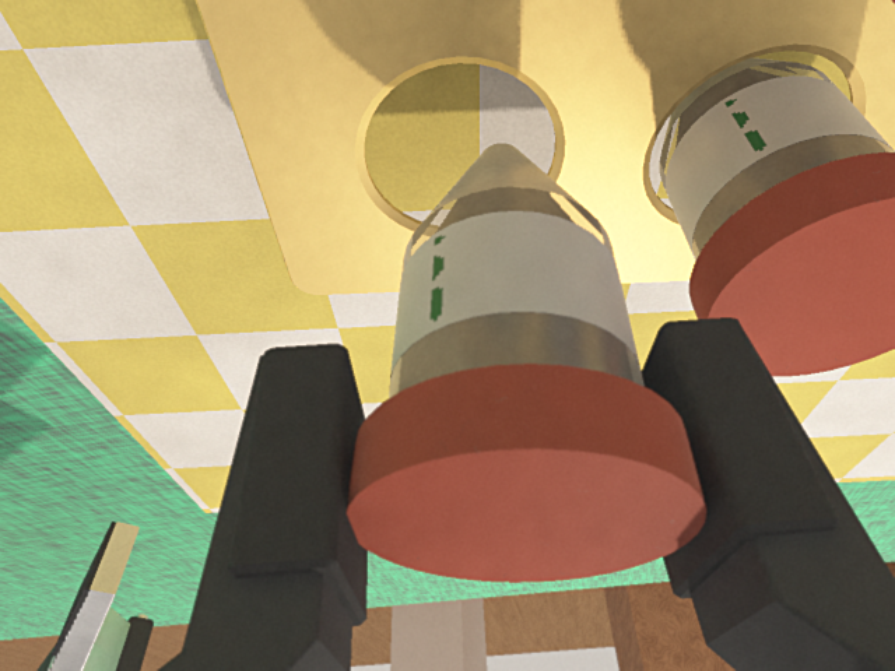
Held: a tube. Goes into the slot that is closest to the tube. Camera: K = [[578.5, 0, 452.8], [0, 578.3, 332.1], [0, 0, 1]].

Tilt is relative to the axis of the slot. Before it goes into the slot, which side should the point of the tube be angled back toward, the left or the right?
It should be angled back toward the left.
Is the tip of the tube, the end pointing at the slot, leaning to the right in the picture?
Yes
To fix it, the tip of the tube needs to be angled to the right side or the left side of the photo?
It needs to be angled to the left side.
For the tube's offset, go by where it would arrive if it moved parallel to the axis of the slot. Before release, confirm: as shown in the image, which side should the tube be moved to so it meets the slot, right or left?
Left
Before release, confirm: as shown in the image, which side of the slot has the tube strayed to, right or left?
Right
